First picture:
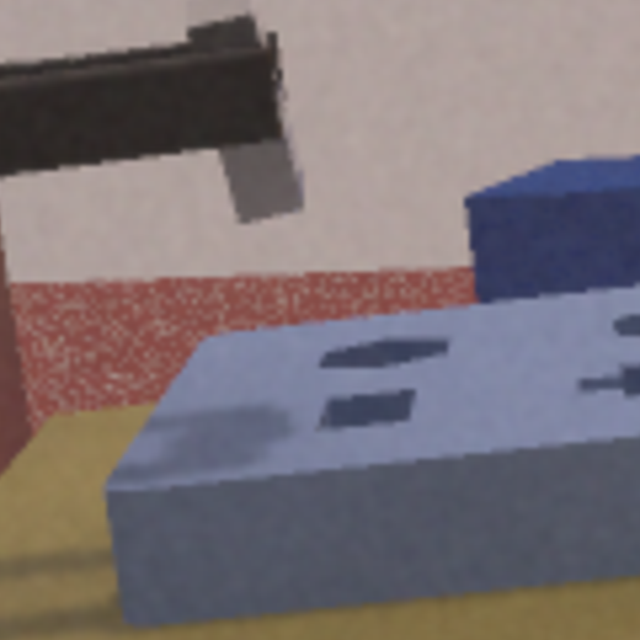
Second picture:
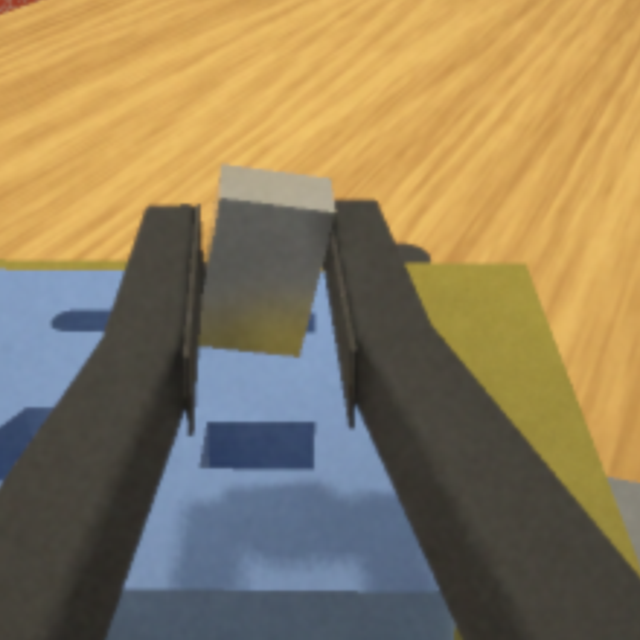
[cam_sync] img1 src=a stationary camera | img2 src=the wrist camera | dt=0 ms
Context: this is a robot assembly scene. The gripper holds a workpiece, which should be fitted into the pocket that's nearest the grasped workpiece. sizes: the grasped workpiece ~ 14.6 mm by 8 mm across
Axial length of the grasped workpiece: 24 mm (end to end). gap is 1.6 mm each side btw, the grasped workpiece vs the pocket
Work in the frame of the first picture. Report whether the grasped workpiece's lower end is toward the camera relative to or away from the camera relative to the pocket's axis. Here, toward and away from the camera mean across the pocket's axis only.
Away
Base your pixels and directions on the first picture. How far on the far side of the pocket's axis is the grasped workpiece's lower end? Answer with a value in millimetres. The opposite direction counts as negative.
1.5
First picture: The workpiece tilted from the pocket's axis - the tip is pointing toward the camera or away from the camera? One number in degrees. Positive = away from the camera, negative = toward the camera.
10
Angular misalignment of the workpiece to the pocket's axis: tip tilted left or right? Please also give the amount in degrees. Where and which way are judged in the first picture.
Right, 7 degrees
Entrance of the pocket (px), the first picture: (367, 409)
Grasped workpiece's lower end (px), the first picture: (271, 198)
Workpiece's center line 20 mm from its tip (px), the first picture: (229, 41)
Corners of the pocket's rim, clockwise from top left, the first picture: (328, 398), (416, 388), (409, 421), (315, 431)
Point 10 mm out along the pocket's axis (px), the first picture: (356, 329)
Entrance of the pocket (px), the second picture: (258, 444)
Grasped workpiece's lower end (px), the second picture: (247, 332)
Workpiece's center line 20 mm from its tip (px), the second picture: (271, 215)
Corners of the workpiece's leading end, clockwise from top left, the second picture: (196, 308), (297, 319), (299, 357), (193, 346)
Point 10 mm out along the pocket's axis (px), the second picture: (257, 393)
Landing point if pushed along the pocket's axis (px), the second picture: (251, 481)
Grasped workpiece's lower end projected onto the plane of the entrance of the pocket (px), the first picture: (301, 415)
